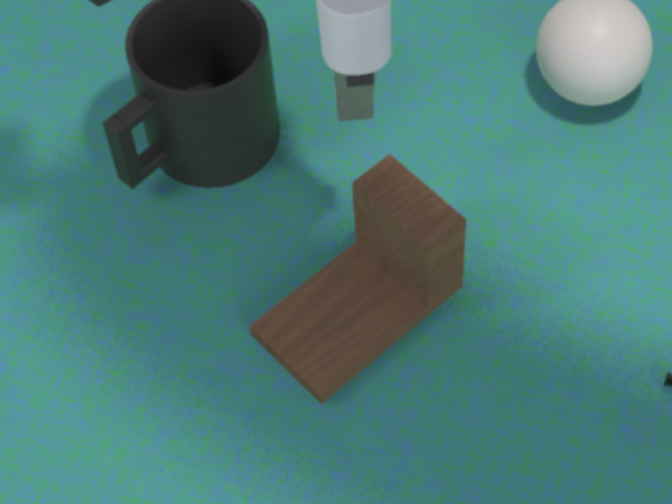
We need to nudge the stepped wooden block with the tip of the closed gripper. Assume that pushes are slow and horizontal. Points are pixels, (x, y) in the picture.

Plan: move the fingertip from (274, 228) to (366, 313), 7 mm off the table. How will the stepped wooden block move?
It slides, and turns counterclockwise by about 45° (seen from above).
